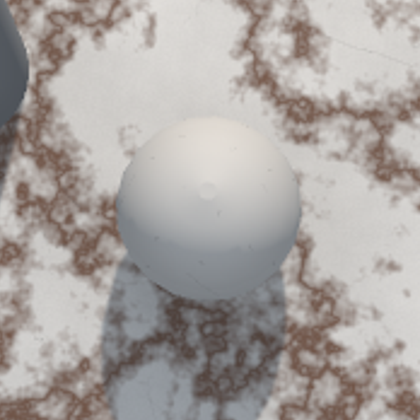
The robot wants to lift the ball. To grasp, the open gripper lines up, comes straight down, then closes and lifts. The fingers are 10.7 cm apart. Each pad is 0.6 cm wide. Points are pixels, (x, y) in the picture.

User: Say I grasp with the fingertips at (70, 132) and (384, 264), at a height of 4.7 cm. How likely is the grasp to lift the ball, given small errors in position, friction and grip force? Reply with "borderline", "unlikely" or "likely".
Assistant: borderline
